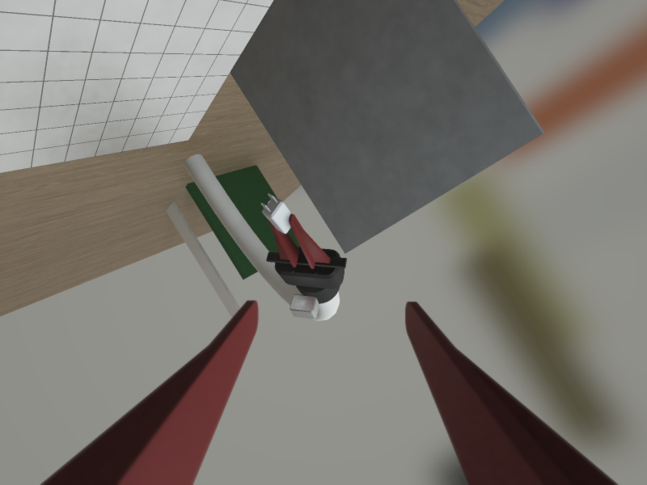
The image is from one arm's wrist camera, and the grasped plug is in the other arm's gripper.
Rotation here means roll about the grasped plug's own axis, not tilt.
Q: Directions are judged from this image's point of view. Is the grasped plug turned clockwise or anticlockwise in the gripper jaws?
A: Clockwise
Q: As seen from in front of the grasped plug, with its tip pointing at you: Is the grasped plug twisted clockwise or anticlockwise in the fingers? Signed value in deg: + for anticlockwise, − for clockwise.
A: -25
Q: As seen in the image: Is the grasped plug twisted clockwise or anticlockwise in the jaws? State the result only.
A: Clockwise
